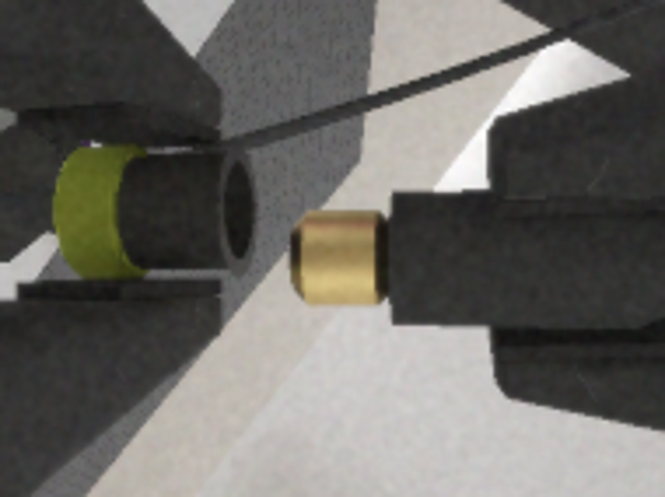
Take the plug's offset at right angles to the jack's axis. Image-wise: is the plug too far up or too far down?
Too far down
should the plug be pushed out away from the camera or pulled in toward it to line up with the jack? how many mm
pulled in toward the camera, 3 mm
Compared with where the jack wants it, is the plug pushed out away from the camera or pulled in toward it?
Pushed out
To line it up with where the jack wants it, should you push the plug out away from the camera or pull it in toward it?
Pull in
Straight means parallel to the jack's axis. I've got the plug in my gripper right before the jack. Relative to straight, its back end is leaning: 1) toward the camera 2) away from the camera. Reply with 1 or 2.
2
